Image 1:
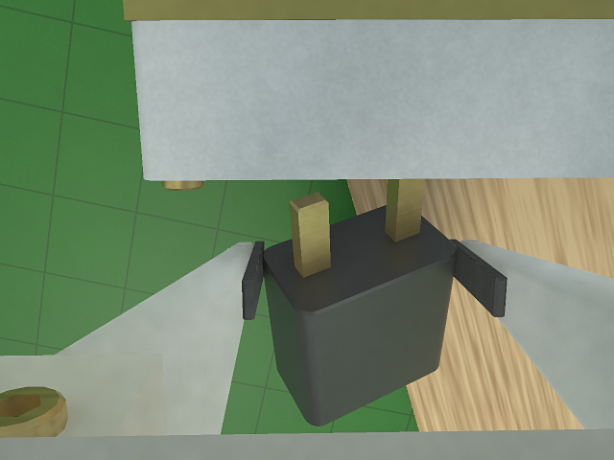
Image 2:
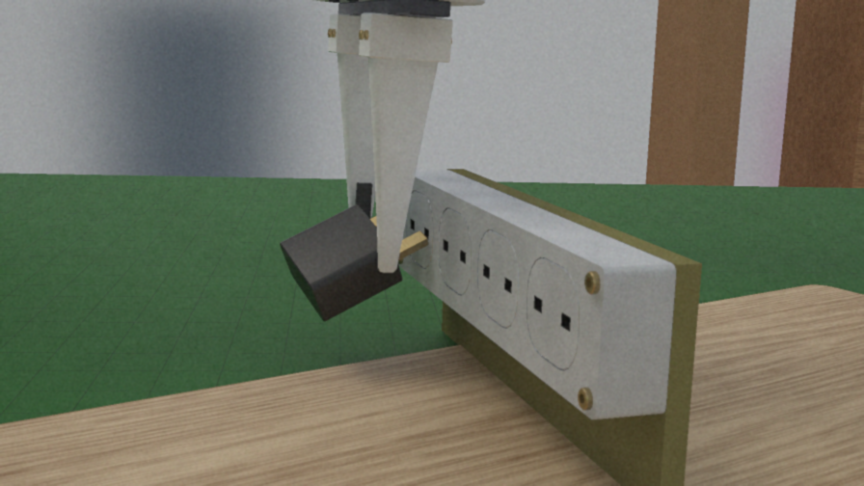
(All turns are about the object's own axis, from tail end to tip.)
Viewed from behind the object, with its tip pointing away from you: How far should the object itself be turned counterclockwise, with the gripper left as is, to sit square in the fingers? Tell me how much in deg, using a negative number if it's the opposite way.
26

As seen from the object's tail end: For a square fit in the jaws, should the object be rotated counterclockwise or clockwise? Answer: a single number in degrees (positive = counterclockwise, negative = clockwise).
26

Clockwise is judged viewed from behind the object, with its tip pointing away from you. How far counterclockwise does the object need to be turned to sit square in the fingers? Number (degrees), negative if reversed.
26
